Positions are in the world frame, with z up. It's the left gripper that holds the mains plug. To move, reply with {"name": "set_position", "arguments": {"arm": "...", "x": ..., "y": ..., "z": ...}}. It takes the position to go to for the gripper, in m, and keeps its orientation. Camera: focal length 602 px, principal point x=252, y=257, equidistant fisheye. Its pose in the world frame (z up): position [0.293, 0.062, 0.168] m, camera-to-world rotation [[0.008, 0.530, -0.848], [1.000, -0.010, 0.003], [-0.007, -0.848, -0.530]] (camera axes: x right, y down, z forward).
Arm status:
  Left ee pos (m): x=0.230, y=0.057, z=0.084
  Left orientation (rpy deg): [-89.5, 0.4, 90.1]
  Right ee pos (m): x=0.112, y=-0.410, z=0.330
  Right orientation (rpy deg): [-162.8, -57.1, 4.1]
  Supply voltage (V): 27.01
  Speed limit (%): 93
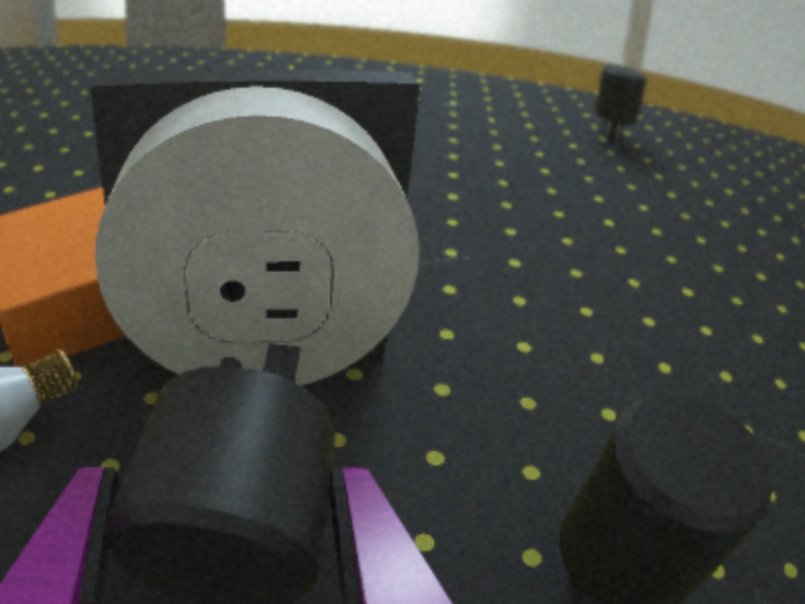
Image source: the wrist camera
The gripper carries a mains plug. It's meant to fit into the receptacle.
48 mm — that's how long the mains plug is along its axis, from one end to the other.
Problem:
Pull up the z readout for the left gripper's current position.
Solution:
0.084 m
